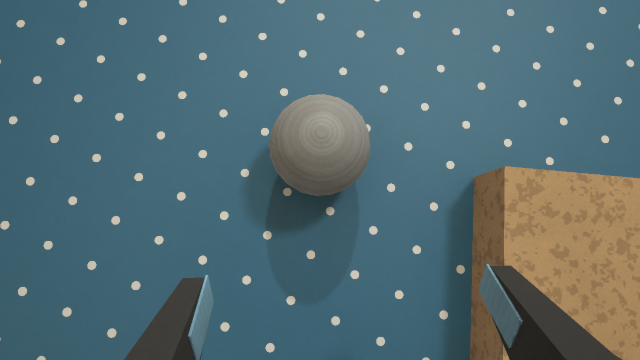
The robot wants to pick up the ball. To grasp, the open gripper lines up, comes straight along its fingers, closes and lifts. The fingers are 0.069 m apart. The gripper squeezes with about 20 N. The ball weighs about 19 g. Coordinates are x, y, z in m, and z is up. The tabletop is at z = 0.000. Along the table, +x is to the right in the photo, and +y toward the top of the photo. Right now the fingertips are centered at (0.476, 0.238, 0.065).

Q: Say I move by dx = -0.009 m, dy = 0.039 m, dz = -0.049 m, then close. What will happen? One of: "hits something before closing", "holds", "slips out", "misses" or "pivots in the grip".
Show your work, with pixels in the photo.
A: Open fingertips: (223, 168) and (397, 163)
Their height above the table: 0.017 m
Way in: clear.
The fingers overlap it by 0.017 m from their tips.
Width at the pads: 0.037 m
Once gripped, the pads press on it about 20° from head-on.
Weight: about 19 g
Center of mass: (319, 145)
The pads can hold that.
Answer: holds

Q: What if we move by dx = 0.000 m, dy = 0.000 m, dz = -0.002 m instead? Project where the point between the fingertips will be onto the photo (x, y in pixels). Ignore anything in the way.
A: (347, 281)

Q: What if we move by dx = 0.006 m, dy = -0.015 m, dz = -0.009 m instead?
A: (365, 334)
